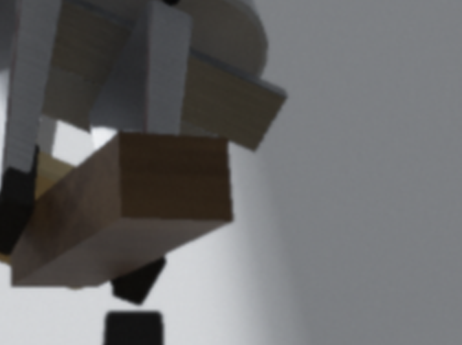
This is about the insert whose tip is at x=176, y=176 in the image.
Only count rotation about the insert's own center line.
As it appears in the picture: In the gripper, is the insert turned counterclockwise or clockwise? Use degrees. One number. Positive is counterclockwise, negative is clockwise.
+20
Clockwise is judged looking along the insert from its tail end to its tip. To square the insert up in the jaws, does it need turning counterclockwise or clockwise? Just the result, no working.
counterclockwise
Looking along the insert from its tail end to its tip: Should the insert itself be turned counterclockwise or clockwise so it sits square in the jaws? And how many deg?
counterclockwise, 20°
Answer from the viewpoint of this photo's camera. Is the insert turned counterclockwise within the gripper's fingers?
yes
